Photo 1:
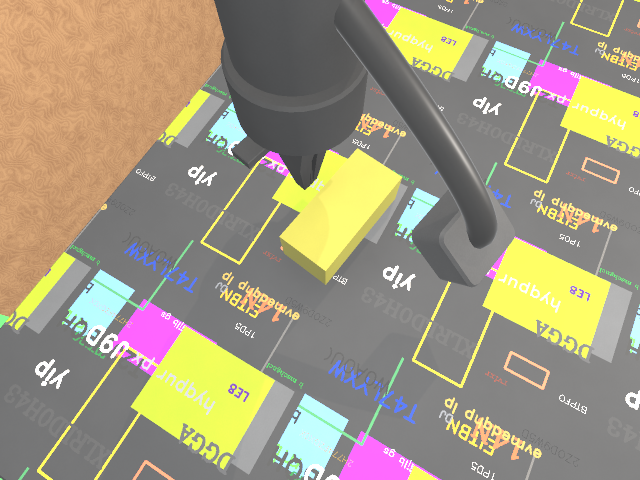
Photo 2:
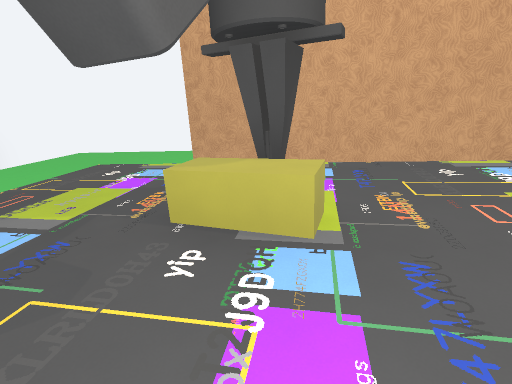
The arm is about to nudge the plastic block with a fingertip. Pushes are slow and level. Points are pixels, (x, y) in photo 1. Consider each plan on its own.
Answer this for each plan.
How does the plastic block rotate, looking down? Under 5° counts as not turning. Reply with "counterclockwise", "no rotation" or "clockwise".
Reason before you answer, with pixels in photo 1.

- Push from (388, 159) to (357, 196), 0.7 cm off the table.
Center of mass: (341, 216)
Looking along the push, its line passes 0.4 cm right of the center of mass.
That leaves almost no lever to turn it.
Answer: no rotation

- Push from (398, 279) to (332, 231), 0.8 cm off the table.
Center of mass: (341, 216)
Looking along the push, its line passes 1.1 cm left of the center of mass.
Pushing on the left turns it clockwise.
Answer: clockwise

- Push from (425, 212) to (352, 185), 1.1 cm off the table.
Center of mass: (341, 216)
Looking along the push, its line passes 3.0 cm right of the center of mass.
Pushing on the right turns it counterclockwise.
Answer: counterclockwise

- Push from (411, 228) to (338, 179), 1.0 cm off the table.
Center of mass: (341, 216)
Looking along the push, its line passes 2.7 cm right of the center of mass.
Pushing on the right turns it counterclockwise.
Answer: counterclockwise

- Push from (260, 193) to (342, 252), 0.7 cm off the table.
Center of mass: (341, 216)
Looking along the push, its line passes 1.9 cm right of the center of mass.
Pushing on the right turns it counterclockwise.
Answer: counterclockwise

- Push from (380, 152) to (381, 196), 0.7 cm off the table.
Center of mass: (341, 216)
Looking along the push, its line passes 3.1 cm left of the center of mass.
Pushing on the left turns it clockwise.
Answer: clockwise

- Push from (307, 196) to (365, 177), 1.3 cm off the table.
Center of mass: (341, 216)
Looking along the push, its line passes 2.6 cm left of the center of mass.
Pushing on the left turns it clockwise.
Answer: clockwise

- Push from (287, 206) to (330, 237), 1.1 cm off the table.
Center of mass: (341, 216)
Looking along the push, its line passes 1.7 cm right of the center of mass.
Pushing on the right turns it counterclockwise.
Answer: counterclockwise
